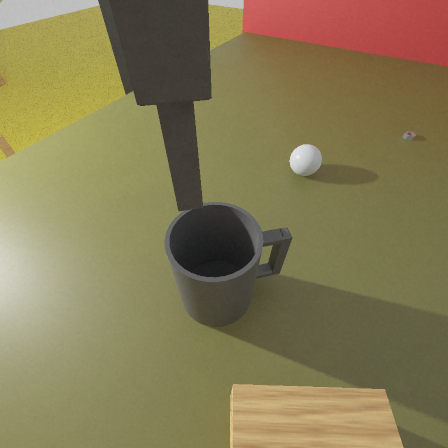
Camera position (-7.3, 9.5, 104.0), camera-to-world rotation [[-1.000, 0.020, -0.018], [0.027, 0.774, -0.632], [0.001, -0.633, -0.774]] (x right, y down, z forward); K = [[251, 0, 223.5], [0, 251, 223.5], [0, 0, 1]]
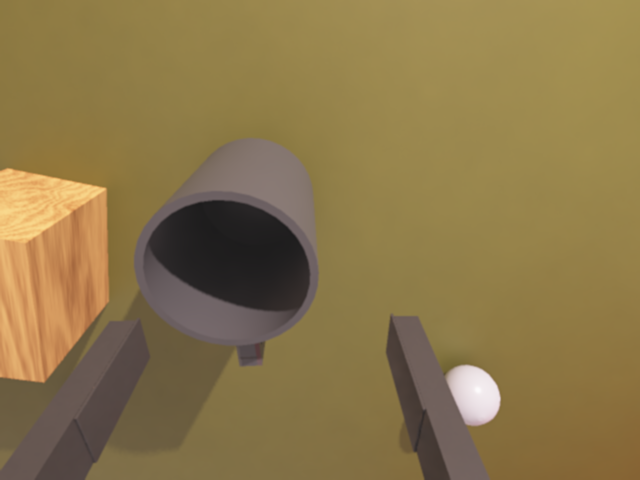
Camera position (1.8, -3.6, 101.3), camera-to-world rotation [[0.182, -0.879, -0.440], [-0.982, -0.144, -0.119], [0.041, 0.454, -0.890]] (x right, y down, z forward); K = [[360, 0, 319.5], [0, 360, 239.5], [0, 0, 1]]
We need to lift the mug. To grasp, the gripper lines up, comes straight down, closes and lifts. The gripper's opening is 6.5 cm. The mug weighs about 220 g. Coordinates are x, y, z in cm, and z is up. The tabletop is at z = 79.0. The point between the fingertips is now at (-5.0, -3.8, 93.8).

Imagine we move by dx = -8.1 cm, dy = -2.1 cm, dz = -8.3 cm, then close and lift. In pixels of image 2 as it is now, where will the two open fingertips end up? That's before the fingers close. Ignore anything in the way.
(243, 348) and (356, 345)

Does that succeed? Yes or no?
No

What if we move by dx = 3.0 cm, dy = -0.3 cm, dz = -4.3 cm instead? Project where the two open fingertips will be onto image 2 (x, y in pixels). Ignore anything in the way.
(203, 182) and (394, 182)

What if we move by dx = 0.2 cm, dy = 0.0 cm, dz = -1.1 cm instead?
(159, 306) and (382, 303)

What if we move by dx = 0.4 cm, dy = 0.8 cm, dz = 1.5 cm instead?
(79, 368) and (370, 362)

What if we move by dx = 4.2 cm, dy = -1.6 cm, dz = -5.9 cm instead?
(250, 141) and (426, 142)

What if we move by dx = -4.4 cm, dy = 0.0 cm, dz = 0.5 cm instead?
(143, 457) and (354, 450)

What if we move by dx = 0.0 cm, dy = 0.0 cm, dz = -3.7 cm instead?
(186, 265) and (366, 263)

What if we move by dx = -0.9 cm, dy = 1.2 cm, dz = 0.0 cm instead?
(99, 359) and (336, 354)

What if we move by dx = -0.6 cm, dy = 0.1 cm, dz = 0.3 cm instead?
(137, 365) and (380, 359)
